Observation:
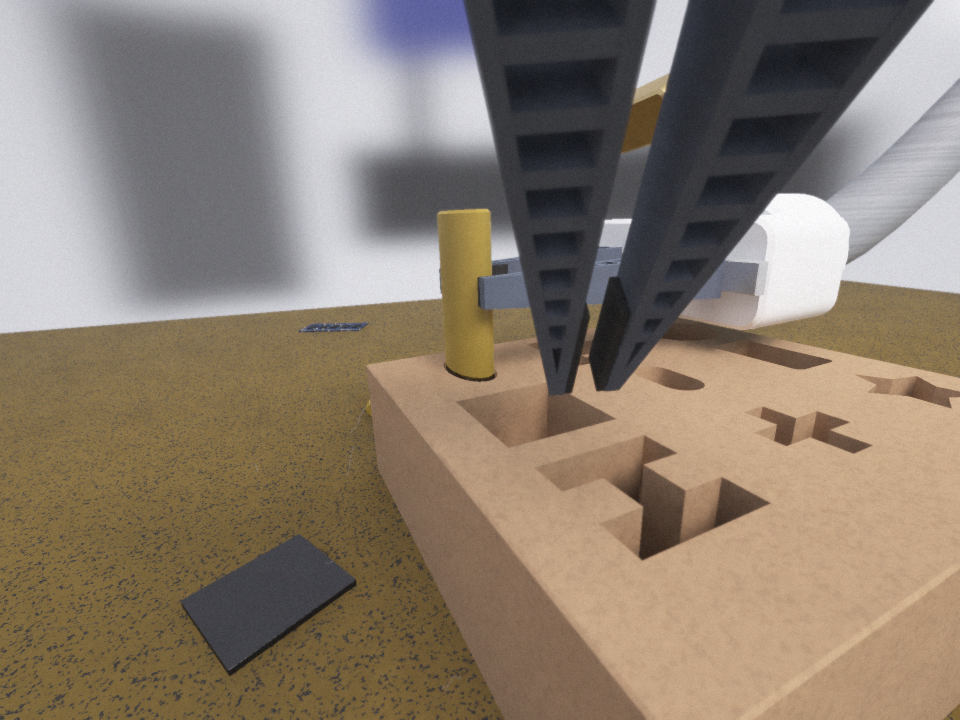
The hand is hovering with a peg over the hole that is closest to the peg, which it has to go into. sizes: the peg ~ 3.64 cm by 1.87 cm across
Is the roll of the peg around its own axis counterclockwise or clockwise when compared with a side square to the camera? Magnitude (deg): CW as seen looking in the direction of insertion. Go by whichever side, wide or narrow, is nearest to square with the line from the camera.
Counterclockwise, 23°

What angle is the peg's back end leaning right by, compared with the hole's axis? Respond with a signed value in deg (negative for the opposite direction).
0

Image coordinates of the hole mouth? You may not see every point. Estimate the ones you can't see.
(469, 368)

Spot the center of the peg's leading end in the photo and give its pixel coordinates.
(469, 368)

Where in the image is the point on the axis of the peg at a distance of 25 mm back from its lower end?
(467, 315)

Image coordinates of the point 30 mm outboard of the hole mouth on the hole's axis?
(466, 305)

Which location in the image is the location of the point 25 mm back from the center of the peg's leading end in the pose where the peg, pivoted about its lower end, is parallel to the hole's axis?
(467, 315)

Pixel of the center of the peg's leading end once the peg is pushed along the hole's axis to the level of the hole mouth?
(469, 368)

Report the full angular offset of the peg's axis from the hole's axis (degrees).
0°
